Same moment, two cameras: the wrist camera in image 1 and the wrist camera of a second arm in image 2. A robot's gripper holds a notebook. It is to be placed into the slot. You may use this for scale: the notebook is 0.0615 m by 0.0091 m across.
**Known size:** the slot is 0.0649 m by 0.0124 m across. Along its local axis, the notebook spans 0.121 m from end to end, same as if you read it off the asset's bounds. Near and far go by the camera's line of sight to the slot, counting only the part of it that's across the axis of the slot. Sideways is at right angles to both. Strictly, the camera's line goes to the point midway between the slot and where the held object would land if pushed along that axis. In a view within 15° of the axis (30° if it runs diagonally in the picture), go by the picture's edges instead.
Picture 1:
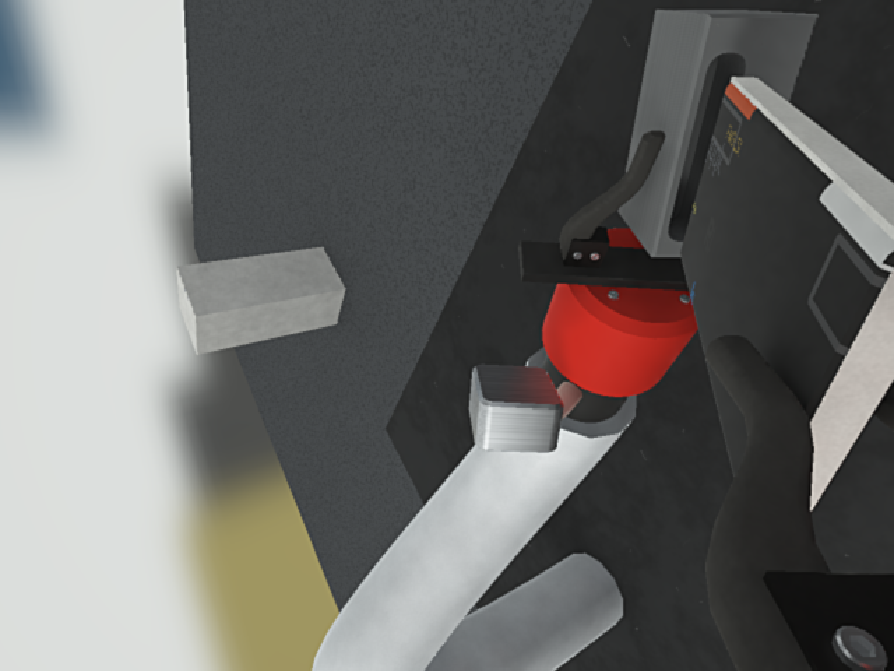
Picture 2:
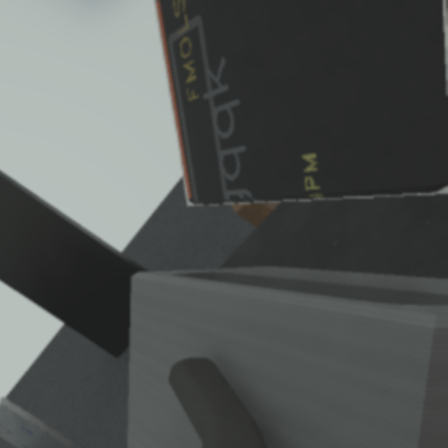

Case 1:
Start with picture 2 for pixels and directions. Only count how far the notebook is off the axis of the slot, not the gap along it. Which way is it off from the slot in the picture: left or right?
Right

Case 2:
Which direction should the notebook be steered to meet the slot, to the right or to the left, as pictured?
It should be steered to the left.

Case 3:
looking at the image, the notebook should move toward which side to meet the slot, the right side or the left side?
the left side

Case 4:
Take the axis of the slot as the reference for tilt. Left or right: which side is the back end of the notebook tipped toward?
Left

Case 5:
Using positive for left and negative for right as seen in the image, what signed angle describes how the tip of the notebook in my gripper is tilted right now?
-10°

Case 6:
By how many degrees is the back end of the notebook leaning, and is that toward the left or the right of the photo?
10°, toward the left.

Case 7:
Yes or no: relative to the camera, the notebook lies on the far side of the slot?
No

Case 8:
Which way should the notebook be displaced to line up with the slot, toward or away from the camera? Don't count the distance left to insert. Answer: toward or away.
away

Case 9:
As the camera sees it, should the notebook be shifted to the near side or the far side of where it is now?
the far side

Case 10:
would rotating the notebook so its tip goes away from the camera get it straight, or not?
no

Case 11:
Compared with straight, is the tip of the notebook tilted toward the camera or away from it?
The tip is tilted 9° away from the camera.

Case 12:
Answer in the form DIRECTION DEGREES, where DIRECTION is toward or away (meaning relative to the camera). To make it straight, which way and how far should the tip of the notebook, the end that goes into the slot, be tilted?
toward 9
